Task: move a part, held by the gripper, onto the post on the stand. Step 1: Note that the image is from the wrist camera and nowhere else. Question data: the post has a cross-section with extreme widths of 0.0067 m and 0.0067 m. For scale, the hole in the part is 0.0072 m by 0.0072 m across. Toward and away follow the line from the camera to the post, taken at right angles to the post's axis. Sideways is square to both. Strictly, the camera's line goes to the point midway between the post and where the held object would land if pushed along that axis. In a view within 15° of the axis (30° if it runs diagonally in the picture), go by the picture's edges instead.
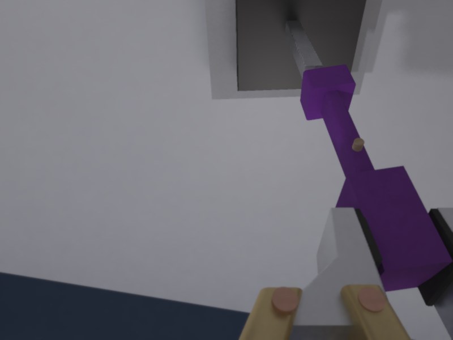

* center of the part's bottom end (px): (322, 83)
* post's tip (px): (313, 74)
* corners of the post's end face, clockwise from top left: (305, 66), (323, 65), (320, 82), (303, 82)
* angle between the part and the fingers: 15°
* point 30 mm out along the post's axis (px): (332, 117)
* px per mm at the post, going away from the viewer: 2.4
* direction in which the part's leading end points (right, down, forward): [-0.11, -0.81, 0.57]
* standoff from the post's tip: 10.2 mm
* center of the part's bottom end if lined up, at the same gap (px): (318, 87)
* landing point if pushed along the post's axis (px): (316, 71)
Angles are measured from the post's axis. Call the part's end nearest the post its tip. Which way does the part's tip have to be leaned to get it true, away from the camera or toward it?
Away
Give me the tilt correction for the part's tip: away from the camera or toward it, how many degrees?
Away from the camera, 15°
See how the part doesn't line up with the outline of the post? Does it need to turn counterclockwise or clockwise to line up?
clockwise
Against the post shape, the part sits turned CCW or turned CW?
CCW
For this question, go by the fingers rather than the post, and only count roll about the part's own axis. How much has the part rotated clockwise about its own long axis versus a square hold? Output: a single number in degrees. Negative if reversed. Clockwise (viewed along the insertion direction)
-5
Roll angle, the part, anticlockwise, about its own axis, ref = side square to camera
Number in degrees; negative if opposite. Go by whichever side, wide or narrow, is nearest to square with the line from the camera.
-24
